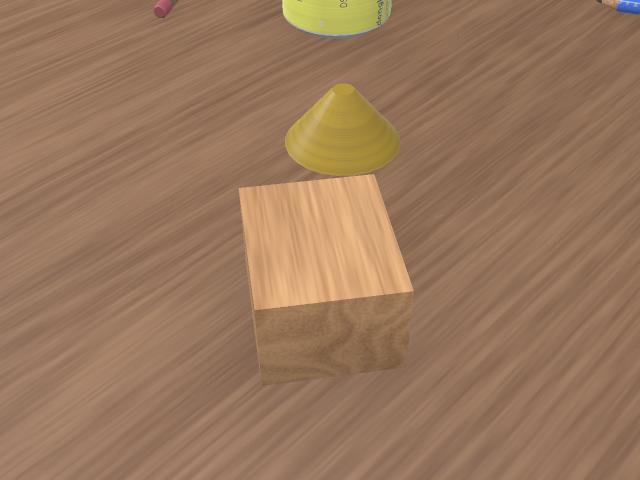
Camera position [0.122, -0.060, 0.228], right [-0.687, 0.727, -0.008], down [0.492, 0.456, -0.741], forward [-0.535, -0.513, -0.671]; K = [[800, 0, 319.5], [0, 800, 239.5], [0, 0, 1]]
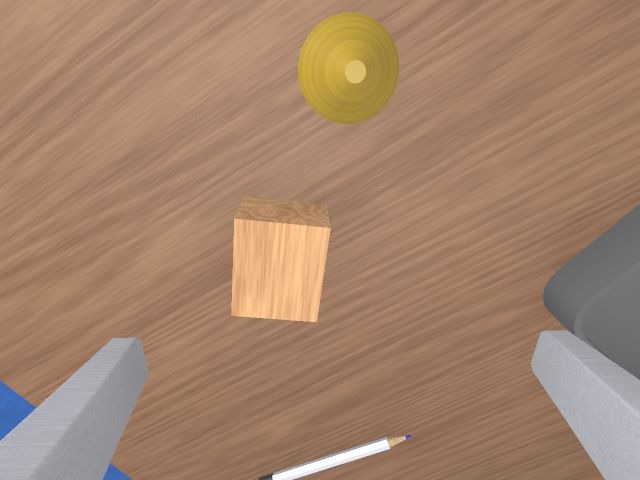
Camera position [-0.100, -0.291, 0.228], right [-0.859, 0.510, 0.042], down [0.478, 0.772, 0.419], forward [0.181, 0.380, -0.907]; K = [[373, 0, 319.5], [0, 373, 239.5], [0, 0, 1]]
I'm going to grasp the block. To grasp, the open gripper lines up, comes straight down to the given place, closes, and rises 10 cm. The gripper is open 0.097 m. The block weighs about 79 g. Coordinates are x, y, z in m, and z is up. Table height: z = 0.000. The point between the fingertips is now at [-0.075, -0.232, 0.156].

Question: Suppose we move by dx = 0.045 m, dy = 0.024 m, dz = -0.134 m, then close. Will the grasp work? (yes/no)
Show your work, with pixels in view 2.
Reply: Open fingertips: [198, 259] and [355, 258]
Their height above the table: 0.022 m
Way in: clear.
The fingers overlap it by 0.017 m from their tips.
Width at the pads: 0.053 m
Once gripped, the pads press on it about 5° from head-on.
Weight: about 79 g
Center of mass: [280, 258], 0.001 m horizontally from the middle of where it's gripped
The pads can hold that.
Answer: yes

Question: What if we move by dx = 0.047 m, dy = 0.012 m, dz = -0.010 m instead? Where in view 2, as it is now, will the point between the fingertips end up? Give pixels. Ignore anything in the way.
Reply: [224, 421]

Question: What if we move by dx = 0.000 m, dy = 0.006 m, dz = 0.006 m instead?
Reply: [360, 387]

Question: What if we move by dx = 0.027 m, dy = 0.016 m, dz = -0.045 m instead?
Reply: [292, 328]

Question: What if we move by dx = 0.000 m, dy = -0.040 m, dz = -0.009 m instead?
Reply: [254, 208]

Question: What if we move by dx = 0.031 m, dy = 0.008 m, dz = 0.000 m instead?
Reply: [259, 418]

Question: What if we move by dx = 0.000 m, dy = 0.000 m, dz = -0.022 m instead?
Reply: [336, 300]

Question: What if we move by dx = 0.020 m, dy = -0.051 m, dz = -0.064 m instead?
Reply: [209, 161]

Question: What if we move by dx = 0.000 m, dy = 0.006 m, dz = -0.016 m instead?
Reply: [348, 326]
